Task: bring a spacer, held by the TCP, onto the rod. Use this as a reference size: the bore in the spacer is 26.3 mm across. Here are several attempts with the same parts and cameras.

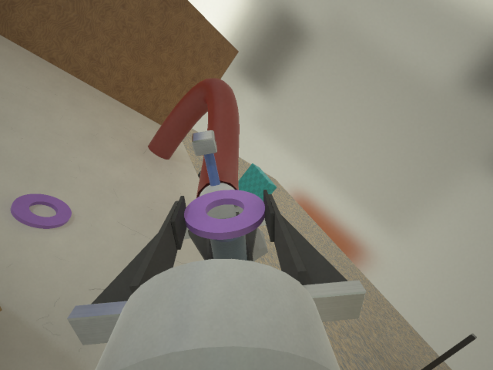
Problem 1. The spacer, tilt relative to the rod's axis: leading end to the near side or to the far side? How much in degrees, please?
4 degrees to the near side
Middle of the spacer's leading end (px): (225, 214)
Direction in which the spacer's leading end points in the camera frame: [0.05, 0.90, 0.44]

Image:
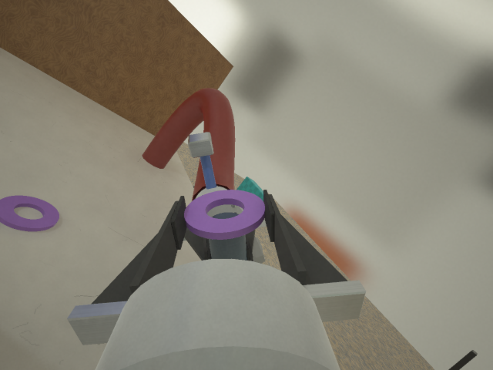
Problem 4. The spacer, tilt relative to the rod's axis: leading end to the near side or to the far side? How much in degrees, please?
0 degrees
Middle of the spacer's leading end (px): (225, 214)
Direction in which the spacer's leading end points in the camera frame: [0.05, 0.90, 0.44]

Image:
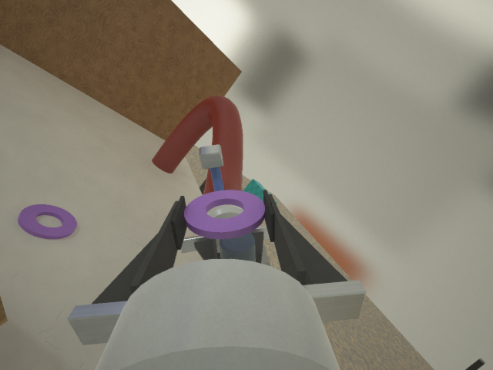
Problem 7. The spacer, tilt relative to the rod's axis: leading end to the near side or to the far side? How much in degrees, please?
0 degrees
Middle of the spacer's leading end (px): (225, 214)
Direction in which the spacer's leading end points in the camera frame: [0.03, 0.90, 0.43]

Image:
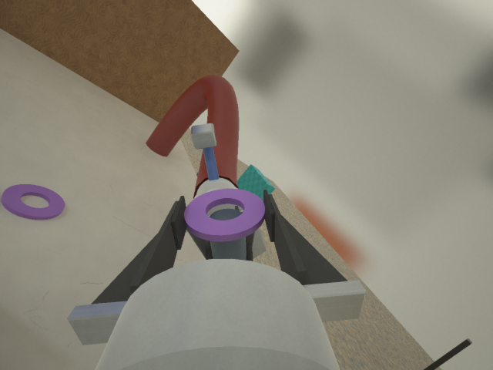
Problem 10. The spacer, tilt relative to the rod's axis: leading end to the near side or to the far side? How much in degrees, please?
0 degrees
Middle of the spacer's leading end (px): (225, 214)
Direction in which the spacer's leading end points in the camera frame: [0.03, 0.87, 0.48]

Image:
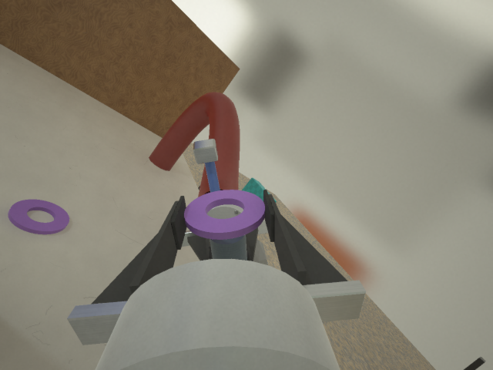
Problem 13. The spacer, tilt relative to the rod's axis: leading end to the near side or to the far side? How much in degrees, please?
0 degrees
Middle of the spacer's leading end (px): (225, 214)
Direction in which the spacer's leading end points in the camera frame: [0.05, 0.90, 0.44]

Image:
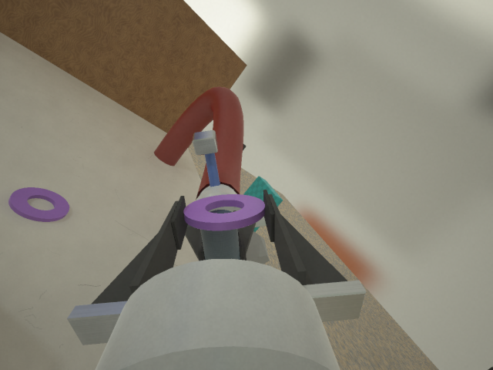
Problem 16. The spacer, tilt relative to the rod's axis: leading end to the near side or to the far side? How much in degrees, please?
11 degrees to the near side
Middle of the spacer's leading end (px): (225, 213)
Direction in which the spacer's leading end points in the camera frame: [0.05, 0.96, 0.26]

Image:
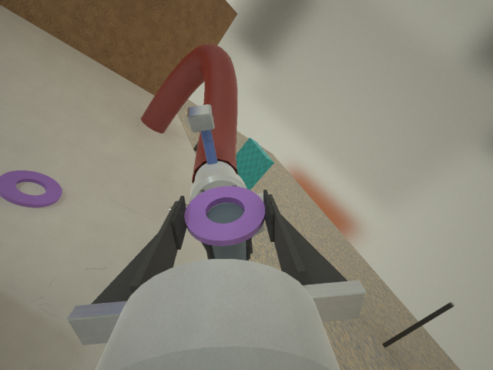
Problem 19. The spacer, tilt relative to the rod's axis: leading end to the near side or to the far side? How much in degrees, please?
0 degrees
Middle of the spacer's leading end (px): (225, 215)
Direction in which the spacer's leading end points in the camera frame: [0.03, 0.81, 0.59]

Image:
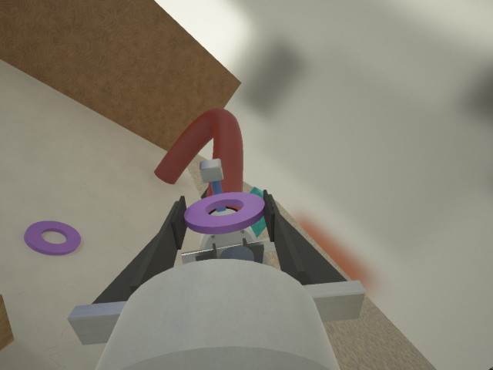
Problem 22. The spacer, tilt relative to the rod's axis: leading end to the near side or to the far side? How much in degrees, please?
6 degrees to the near side
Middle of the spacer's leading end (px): (225, 213)
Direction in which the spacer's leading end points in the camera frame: [0.12, 0.94, 0.32]
